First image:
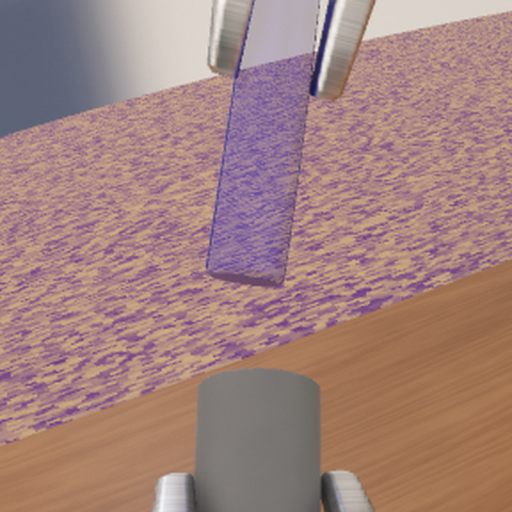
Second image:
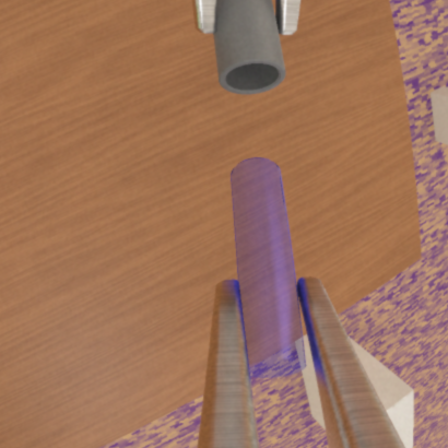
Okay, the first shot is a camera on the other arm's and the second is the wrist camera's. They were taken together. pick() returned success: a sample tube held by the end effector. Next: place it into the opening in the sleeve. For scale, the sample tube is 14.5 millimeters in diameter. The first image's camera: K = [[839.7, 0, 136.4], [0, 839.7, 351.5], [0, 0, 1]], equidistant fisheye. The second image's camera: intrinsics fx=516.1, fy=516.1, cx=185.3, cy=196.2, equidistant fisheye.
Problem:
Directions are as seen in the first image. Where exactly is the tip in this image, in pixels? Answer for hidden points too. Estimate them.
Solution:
x=244, y=280
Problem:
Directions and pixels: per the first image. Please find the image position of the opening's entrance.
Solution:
x=259, y=387
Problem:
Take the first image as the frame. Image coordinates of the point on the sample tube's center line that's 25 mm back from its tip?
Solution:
x=263, y=147
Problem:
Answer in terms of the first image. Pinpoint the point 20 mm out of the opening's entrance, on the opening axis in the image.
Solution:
x=259, y=271
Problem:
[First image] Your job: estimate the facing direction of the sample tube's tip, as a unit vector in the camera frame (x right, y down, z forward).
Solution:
[-0.16, 0.99, -0.02]
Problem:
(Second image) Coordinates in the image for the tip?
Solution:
x=255, y=172
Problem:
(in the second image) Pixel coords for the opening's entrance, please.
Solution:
x=252, y=78
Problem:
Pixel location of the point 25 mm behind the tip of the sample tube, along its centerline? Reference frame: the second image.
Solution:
x=263, y=247
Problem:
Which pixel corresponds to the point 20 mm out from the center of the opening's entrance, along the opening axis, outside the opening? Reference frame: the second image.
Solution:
x=261, y=143
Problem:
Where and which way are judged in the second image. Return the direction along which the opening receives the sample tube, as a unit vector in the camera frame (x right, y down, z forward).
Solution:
[-0.07, -0.95, 0.31]
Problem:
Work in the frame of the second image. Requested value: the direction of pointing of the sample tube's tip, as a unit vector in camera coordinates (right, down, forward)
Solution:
[-0.01, -0.80, 0.60]
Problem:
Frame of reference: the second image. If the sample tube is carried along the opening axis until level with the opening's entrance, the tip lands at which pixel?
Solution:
x=246, y=98
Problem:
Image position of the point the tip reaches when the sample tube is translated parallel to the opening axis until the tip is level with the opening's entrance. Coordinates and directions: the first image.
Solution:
x=242, y=408
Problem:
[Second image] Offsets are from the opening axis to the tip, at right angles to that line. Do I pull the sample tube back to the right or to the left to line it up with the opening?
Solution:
right
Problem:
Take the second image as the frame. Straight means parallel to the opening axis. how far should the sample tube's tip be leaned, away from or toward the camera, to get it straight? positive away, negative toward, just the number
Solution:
-19°
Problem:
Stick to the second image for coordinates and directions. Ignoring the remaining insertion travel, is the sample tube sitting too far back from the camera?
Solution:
Yes.
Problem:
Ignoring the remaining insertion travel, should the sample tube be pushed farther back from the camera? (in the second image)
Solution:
No.
